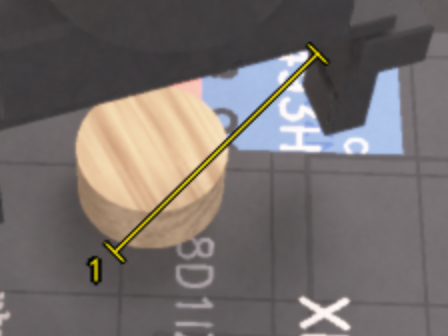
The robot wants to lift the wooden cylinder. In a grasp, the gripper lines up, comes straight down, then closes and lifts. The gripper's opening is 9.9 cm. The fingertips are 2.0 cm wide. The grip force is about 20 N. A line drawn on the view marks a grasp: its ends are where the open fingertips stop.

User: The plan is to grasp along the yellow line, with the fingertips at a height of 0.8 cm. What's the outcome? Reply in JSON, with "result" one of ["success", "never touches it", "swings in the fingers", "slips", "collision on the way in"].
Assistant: {"result": "success"}
